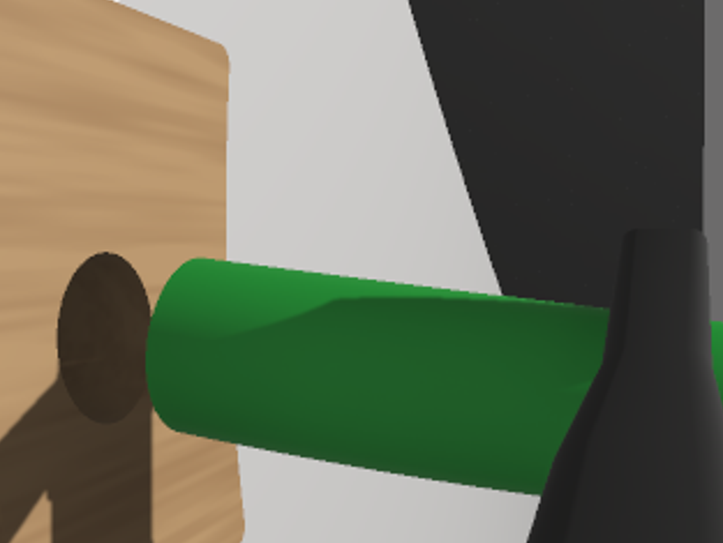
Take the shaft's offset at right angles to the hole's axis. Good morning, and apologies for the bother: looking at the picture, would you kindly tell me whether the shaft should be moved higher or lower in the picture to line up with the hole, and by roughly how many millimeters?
Higher, by 0.8 mm

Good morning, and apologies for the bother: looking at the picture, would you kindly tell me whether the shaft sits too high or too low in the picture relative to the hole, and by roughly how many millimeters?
Too low, by 0.8 mm

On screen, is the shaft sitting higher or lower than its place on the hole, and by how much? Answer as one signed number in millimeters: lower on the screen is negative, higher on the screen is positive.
-0.8 mm

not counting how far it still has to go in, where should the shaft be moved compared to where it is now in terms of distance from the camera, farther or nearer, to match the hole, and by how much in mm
nearer, 1.1 mm

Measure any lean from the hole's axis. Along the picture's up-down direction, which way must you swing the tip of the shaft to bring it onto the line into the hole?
Downward

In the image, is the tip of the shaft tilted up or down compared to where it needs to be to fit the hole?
up
